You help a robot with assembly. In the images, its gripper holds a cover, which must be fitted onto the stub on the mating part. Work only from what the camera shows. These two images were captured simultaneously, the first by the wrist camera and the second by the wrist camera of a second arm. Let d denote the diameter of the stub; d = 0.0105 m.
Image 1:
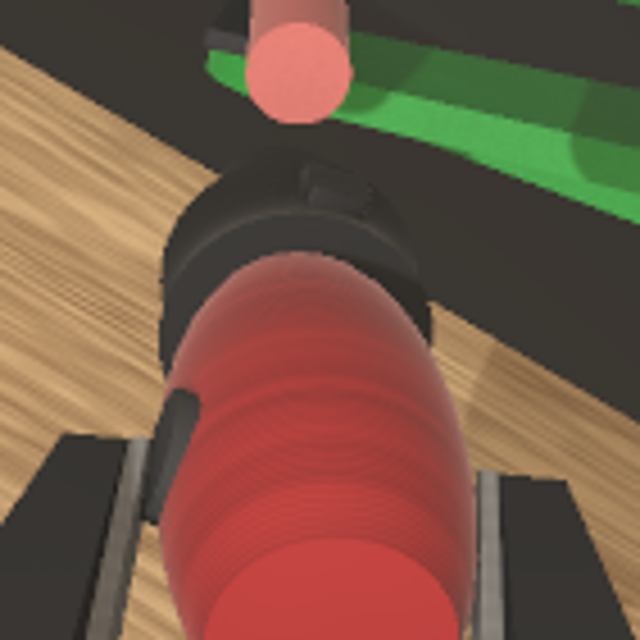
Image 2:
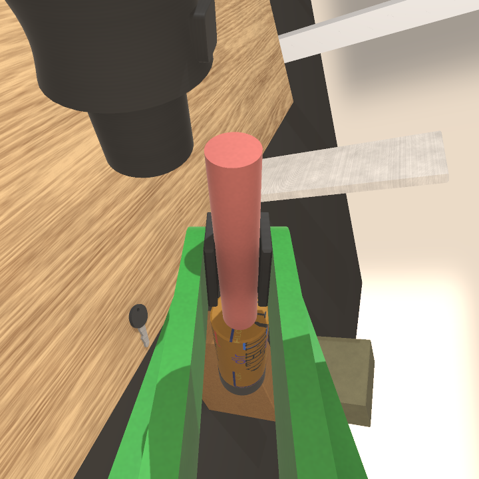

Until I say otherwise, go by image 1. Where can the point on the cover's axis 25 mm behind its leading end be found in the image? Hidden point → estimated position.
(294, 324)
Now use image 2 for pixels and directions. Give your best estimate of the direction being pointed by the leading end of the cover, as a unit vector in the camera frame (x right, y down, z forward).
[0.02, 0.59, 0.81]
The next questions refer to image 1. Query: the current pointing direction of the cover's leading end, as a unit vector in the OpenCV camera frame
[-0.02, -0.45, 0.89]
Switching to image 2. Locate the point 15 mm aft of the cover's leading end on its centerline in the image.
(127, 64)
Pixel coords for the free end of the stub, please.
(233, 149)
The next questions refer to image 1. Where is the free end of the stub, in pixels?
(298, 74)
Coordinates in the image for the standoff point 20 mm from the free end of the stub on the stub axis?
(297, 146)
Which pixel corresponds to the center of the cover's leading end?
(281, 214)
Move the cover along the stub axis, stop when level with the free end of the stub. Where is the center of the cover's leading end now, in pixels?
(281, 209)
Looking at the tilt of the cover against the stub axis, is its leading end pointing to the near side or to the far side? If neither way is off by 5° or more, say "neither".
neither
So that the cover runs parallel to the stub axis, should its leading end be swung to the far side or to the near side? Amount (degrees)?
0°
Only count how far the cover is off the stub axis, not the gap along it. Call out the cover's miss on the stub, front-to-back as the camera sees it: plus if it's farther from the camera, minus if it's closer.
+14.4 mm
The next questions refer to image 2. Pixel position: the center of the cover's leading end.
(150, 148)
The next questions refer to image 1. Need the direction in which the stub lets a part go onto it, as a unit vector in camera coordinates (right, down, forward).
[0.04, -0.44, 0.90]
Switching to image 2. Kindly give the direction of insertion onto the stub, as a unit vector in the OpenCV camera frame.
[0.02, 0.64, 0.77]
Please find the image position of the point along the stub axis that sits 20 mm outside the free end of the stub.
(228, 27)
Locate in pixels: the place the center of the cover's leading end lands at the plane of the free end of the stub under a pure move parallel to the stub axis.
(151, 154)
